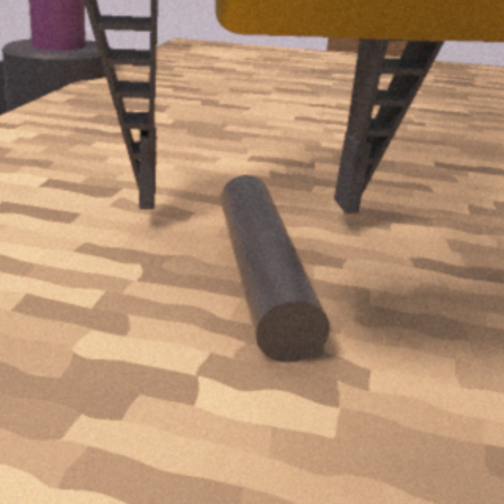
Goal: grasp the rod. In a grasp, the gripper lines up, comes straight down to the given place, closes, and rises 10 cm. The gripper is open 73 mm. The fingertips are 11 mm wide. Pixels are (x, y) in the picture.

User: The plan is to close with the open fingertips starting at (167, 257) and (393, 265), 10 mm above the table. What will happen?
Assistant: It's held firmly, and lifts cleanly.
